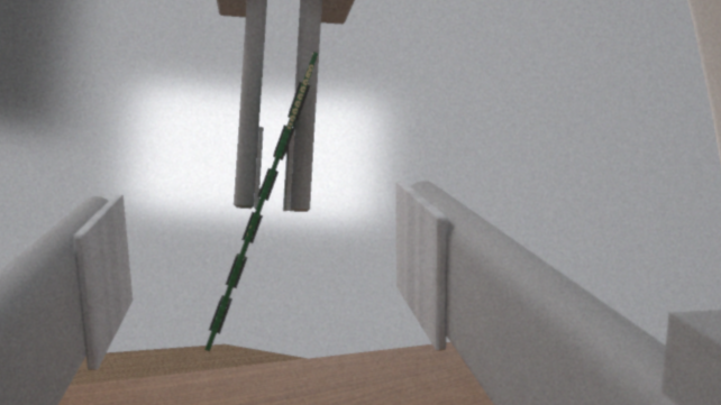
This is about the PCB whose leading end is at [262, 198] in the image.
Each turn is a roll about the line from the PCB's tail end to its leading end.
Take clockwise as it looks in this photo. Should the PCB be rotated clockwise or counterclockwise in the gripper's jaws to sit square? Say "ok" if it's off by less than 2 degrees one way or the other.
counterclockwise
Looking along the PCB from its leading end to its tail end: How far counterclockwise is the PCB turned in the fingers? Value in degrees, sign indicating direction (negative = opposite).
-16.5
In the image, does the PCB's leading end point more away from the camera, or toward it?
toward
